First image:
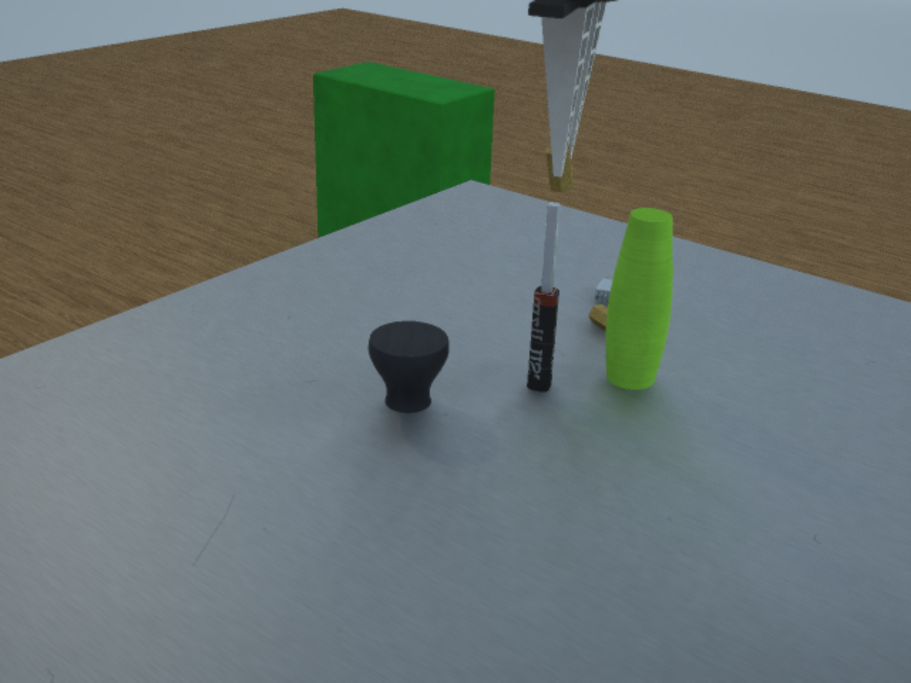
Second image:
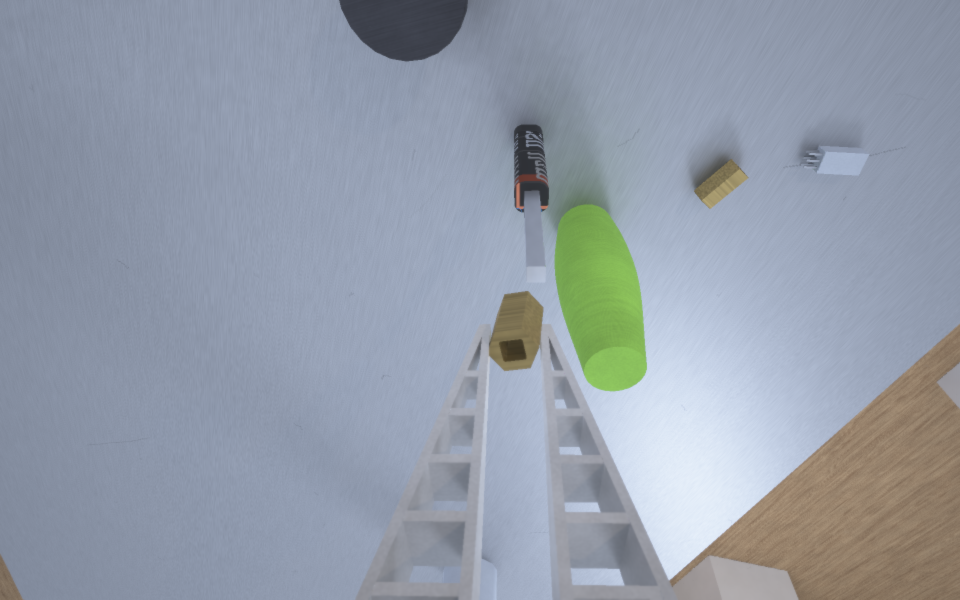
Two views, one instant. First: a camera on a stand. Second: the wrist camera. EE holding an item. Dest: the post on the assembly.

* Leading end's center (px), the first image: [561, 187]
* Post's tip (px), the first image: [554, 204]
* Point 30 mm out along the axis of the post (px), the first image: [558, 154]
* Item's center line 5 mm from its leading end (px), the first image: [561, 179]
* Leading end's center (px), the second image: [520, 310]
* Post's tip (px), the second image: [536, 274]
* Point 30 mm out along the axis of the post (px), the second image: [539, 335]
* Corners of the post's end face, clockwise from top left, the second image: [526, 266], [546, 266], [545, 282], [526, 282]
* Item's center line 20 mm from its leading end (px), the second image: [514, 344]
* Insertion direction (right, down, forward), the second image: [0.02, -0.61, 0.80]
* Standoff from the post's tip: 12.4 mm
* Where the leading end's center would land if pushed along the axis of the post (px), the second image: [520, 287]
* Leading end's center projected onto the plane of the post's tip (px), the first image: [560, 208]
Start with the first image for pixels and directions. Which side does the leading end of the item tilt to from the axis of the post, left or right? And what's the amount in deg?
Right, 10.6 deg
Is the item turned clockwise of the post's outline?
No.
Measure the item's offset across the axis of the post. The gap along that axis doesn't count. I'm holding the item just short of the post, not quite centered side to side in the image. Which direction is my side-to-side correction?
Leftward.
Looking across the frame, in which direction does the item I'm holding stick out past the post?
To the right.
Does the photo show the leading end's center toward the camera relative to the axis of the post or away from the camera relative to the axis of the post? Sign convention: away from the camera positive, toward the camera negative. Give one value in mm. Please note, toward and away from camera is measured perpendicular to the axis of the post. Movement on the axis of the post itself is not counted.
-6.1
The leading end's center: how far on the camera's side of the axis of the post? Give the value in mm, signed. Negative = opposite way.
6.1
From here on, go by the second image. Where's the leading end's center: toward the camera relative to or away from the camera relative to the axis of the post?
Away
